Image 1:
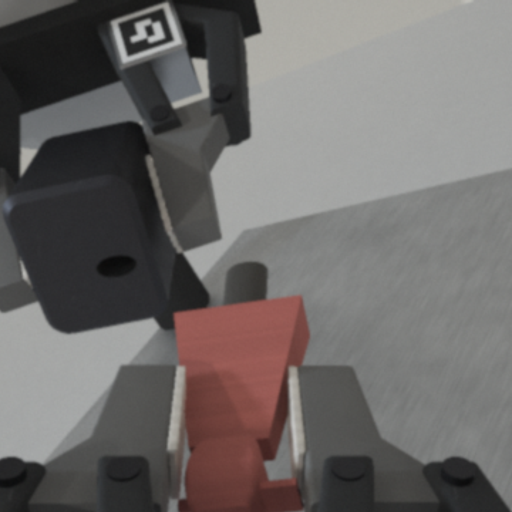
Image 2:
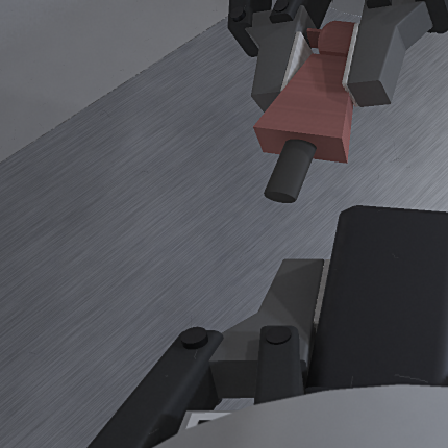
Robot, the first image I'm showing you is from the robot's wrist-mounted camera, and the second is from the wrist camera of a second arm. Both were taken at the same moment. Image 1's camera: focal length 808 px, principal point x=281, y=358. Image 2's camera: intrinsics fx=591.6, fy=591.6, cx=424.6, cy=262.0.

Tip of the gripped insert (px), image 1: x=247, y=270
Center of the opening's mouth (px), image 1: x=116, y=266
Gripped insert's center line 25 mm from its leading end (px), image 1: x=240, y=350
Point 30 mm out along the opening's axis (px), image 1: x=95, y=339
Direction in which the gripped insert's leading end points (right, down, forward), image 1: [0.02, -0.65, 0.76]
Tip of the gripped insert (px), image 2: x=279, y=197
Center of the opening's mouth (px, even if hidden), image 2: x=385, y=245
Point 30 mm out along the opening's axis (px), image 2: x=402, y=139
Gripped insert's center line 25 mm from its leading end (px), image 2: x=309, y=124
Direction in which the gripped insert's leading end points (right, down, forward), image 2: [-0.20, 0.84, -0.51]
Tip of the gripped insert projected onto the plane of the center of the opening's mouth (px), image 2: x=269, y=238
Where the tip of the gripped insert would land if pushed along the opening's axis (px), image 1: x=246, y=246
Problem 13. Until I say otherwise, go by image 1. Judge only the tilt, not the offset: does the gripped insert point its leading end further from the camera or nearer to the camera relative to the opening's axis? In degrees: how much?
8.1° nearer
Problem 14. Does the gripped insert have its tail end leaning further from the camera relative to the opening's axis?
Yes
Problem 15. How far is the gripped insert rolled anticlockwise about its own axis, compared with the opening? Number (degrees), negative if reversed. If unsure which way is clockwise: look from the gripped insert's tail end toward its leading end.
-0.5
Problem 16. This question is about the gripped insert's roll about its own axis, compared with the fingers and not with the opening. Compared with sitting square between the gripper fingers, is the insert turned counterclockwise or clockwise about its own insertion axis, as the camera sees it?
Counterclockwise
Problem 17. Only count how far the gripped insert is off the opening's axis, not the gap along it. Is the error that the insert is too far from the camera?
No
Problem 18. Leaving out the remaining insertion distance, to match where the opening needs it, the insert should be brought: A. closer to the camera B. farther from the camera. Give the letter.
B
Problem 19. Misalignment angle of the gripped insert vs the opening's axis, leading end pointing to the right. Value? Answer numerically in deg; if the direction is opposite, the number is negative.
1.8
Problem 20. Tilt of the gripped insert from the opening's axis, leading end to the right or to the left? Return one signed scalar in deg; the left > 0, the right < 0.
-1.8
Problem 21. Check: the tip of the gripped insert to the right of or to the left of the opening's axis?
Right
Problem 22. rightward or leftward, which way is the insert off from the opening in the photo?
rightward
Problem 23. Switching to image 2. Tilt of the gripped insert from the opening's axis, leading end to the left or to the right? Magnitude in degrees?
6.4° left
